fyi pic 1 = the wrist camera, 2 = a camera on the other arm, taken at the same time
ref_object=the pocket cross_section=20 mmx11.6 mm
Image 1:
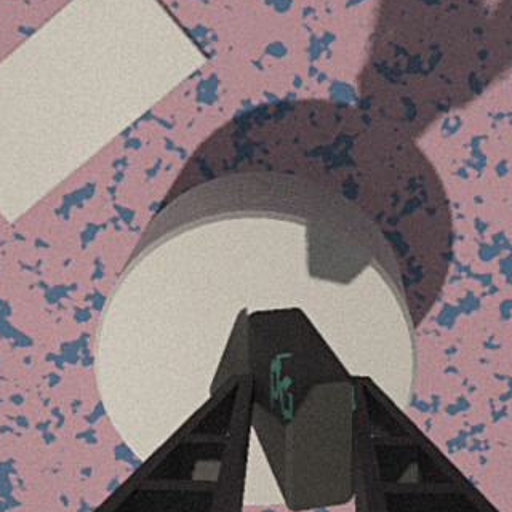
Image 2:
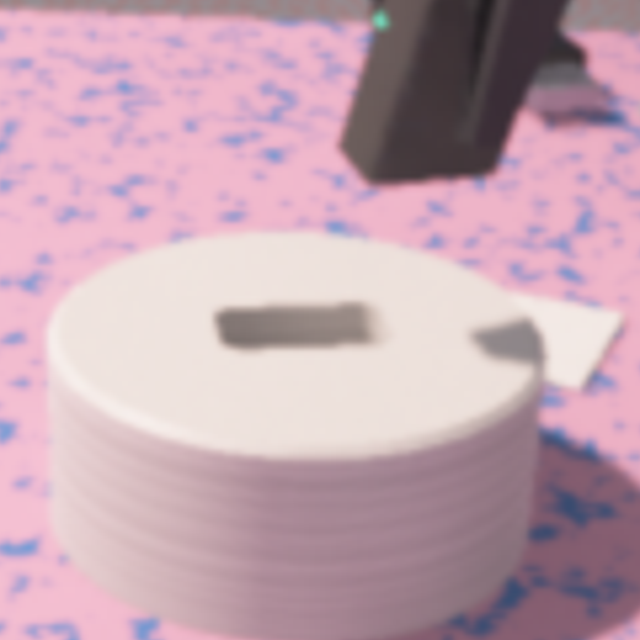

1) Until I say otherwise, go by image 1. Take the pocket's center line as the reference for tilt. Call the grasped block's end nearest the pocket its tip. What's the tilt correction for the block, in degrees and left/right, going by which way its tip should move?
15° right
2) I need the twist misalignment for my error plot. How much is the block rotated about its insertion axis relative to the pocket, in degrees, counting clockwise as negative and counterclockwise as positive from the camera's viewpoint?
19°
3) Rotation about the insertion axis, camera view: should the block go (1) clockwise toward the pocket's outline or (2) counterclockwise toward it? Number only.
1
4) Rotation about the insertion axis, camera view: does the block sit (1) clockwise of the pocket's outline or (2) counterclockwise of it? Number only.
2
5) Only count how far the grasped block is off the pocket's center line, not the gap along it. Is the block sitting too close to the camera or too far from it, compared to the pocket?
Too close
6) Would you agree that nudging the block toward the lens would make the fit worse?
Yes
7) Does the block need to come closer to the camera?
No.
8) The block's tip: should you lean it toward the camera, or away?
toward
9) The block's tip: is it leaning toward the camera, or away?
away
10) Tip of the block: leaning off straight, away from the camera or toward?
Away
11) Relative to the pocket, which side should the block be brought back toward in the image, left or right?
Left
